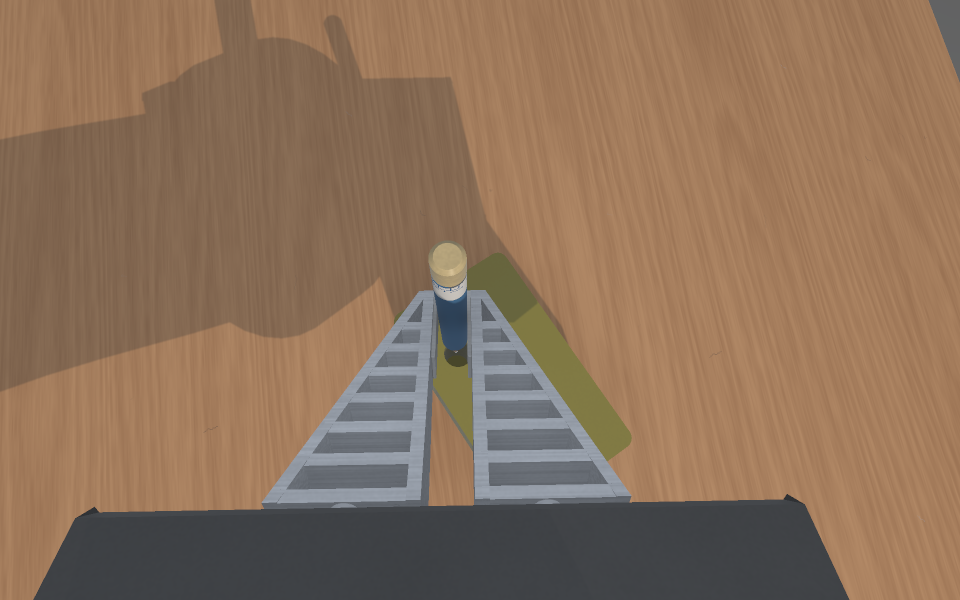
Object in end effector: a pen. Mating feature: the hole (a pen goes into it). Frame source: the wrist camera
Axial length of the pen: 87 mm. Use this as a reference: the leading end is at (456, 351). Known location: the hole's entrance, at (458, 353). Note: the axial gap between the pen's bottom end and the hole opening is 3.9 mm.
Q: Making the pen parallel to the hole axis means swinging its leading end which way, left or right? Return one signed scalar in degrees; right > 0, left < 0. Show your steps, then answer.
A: Leading end at (456, 351)
50 mm back along its center line: (452, 309)
If it were straight, that would be at (457, 321)
The difference has a component of 5.6 px left
At about 3.84 px/mm, that's 5.6 / 3.84 = 1.5 mm
Its top leans asin(1.5 / 50) = 2° that way, so its leading end points right
Final answer: -2

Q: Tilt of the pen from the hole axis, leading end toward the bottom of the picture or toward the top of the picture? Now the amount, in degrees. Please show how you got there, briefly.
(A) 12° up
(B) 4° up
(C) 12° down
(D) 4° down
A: Leading end at (456, 351)
50 mm back along its center line: (452, 309)
If it were straight, that would be at (457, 321)
The difference has a component of 12.6 px toward the top of the picture
At about 3.75 px/mm, that's 12.6 / 3.75 = 3.4 mm
Its top leans asin(3.4 / 50) = 4° that way, so its leading end points toward the bottom of the picture
Final answer: D
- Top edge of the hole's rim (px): (458, 339)
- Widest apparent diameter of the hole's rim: 28 px
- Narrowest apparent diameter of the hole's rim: 27 px
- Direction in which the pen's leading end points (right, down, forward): [-0.02, 0.30, 0.95]
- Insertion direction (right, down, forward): [-0.05, 0.24, 0.97]
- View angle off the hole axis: 9°
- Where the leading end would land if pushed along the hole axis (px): (455, 353)
